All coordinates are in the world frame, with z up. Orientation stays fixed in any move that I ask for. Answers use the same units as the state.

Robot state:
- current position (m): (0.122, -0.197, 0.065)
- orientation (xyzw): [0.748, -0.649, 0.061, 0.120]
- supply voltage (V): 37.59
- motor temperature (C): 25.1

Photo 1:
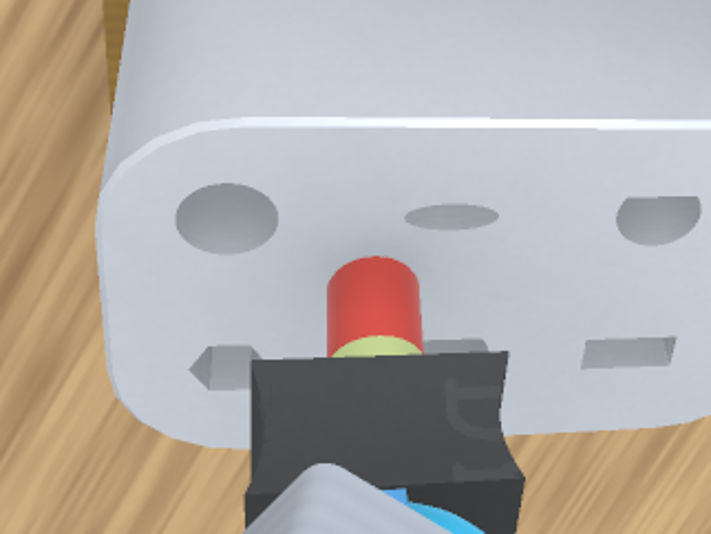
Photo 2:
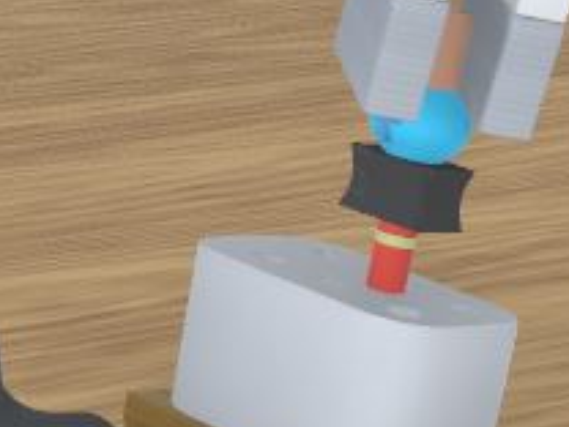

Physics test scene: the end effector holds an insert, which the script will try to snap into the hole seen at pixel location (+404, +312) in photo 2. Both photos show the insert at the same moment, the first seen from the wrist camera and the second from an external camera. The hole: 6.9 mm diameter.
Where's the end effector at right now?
(0.122, -0.197, 0.065)
